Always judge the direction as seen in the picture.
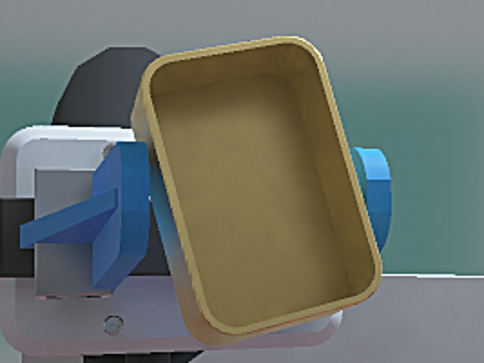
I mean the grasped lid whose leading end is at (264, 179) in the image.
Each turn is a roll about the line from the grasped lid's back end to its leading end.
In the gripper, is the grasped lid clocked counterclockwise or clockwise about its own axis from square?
Counterclockwise

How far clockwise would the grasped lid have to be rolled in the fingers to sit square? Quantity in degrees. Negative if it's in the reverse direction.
13.5
